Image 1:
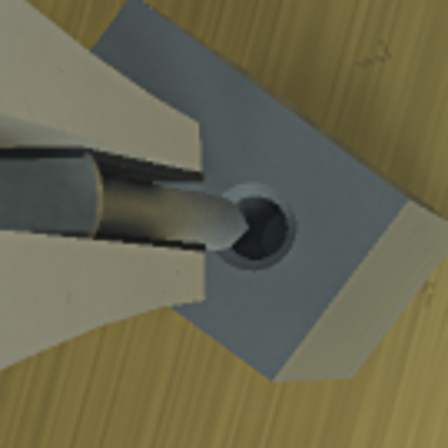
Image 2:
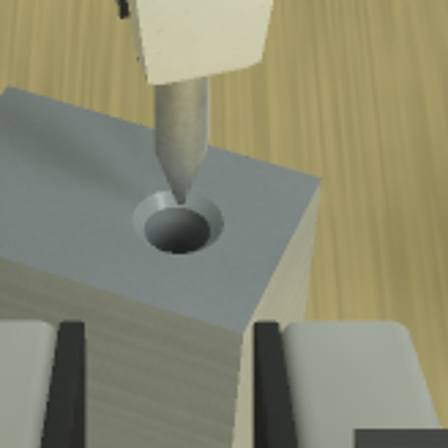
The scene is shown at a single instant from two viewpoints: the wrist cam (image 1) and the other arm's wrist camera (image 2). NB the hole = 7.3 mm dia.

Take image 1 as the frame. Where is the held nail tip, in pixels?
[244, 226]
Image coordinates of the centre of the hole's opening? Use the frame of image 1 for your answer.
[252, 226]
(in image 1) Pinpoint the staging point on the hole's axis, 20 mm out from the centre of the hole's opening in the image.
[193, 208]
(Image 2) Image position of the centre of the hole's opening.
[177, 221]
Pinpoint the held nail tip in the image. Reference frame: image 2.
[180, 202]
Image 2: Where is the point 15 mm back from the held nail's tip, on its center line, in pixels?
[181, 102]
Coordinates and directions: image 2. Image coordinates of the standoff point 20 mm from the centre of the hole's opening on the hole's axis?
[187, 81]
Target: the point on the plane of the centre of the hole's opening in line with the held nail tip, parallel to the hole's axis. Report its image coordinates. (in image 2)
[179, 223]
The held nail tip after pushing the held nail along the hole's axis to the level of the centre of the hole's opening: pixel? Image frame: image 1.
[252, 229]
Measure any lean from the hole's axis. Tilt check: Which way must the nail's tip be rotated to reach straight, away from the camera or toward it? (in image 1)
The tip must be rotated 2.4° away from the camera.
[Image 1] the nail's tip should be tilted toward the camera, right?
no
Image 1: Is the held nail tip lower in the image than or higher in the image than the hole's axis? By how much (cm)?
lower, 0.02 cm
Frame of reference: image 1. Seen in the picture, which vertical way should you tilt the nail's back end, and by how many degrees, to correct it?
Up, 3.3°
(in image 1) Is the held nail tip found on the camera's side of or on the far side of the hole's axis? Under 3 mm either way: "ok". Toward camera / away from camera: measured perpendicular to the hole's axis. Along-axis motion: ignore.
ok
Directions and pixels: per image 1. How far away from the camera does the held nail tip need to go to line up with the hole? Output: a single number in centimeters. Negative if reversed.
+0.01
